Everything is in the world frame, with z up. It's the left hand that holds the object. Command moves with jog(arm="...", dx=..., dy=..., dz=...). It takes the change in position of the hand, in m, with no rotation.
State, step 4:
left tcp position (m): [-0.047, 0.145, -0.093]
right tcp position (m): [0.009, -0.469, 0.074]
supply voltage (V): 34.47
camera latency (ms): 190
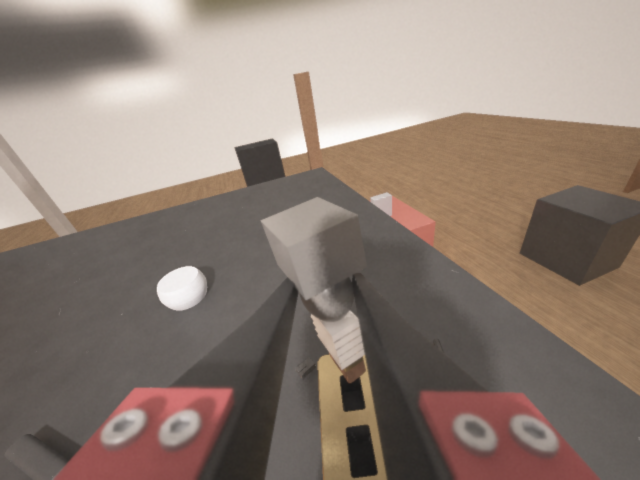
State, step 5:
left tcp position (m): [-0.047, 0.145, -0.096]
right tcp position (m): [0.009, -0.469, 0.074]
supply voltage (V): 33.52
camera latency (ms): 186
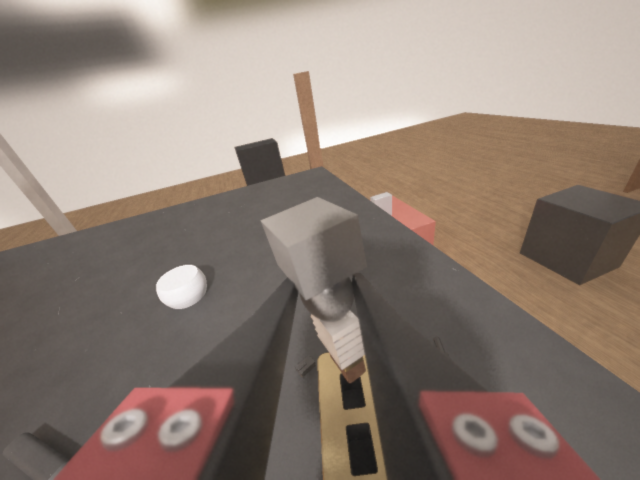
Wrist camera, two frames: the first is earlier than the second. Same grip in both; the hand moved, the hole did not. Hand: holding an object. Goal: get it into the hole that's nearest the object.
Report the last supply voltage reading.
33.52 V
